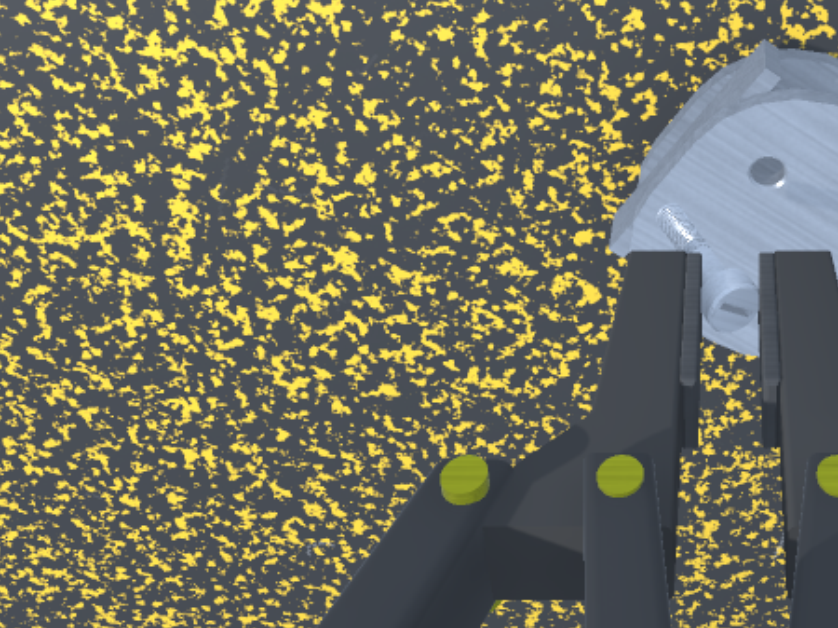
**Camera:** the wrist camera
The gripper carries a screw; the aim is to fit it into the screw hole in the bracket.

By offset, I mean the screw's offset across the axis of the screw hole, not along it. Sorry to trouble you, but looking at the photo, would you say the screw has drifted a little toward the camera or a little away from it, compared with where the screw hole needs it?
toward

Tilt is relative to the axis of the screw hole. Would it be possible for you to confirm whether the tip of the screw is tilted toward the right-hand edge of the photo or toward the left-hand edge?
It is tilted toward the left-hand edge.

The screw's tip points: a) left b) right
a

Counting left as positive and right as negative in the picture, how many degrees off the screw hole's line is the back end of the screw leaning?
-26.1°

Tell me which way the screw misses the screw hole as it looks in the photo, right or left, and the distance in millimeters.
Left, 14.7 millimeters
